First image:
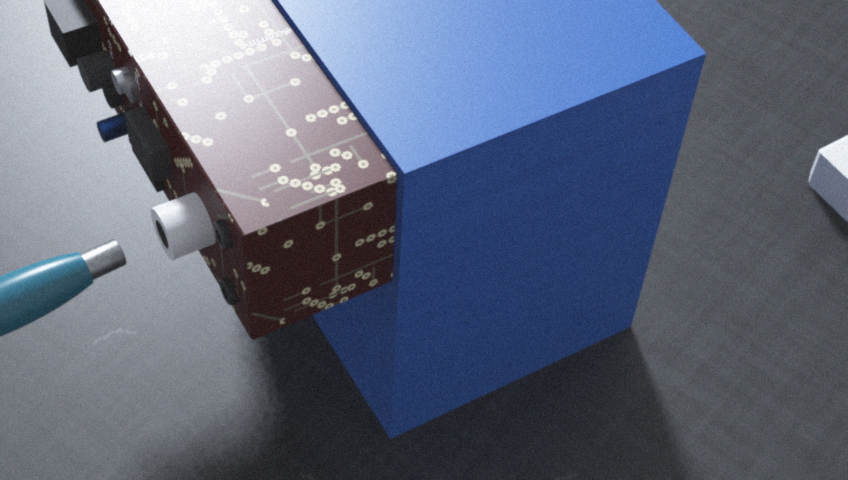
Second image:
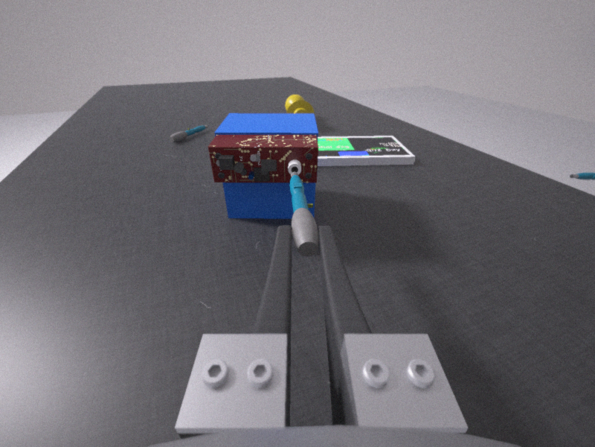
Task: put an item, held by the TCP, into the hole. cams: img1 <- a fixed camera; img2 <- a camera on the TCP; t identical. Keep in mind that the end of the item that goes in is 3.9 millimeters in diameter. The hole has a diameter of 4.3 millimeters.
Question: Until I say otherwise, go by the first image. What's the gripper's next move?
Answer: Swing the item's back end 4 degrees toward the top of the picture and 3 degrees to the far side, pivoting on its leading end. Then push it straight in.
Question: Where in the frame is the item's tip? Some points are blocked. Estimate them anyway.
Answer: (120,251)
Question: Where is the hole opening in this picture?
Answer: (162,234)
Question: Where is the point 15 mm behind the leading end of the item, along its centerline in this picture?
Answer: (17,299)
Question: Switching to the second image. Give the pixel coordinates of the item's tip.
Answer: (294,174)
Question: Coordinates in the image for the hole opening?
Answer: (294,169)
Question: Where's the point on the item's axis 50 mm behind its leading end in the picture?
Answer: (303,225)
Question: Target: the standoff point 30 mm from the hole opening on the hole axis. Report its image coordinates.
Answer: (294,194)
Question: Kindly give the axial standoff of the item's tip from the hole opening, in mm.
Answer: 6.2 mm
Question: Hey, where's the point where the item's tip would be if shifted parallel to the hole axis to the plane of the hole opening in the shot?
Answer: (294,170)
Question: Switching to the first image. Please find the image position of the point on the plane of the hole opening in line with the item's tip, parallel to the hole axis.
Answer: (162,235)
